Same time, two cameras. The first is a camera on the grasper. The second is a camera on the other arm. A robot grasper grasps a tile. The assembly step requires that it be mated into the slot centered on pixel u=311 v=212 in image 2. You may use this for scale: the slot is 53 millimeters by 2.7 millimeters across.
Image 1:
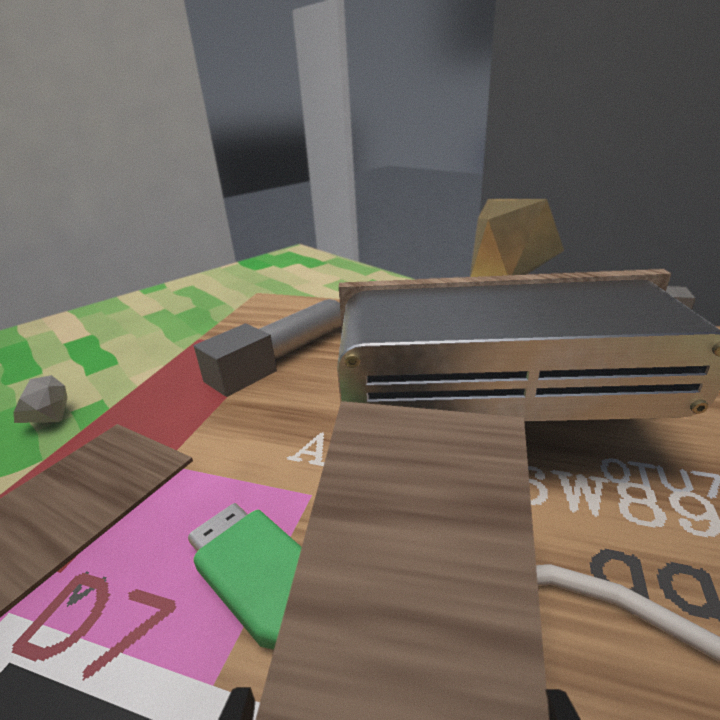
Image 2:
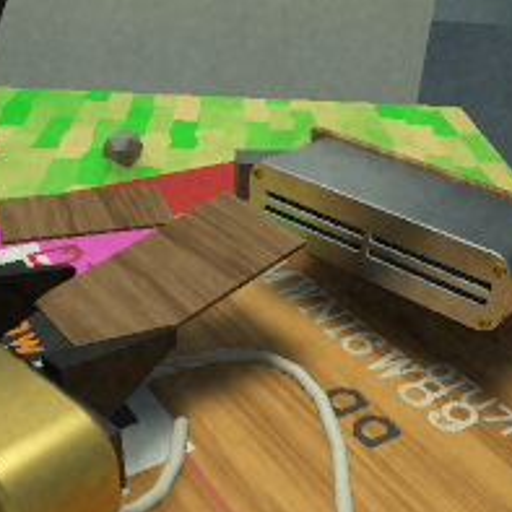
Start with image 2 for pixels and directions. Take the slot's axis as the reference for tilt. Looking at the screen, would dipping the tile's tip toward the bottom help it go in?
Yes
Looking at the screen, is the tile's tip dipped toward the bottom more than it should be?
No
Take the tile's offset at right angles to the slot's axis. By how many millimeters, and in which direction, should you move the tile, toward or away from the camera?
4.7 mm toward the camera
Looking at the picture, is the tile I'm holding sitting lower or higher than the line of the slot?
higher
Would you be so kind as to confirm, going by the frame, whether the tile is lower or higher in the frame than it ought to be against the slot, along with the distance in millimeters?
Higher, 7.0 mm
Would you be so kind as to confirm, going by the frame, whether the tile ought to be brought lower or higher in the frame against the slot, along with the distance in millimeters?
Lower, 7.0 mm
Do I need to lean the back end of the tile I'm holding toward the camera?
Yes.
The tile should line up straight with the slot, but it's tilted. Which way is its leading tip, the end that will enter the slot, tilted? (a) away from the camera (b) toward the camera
b
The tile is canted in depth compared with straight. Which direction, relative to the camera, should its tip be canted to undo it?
Away from the camera
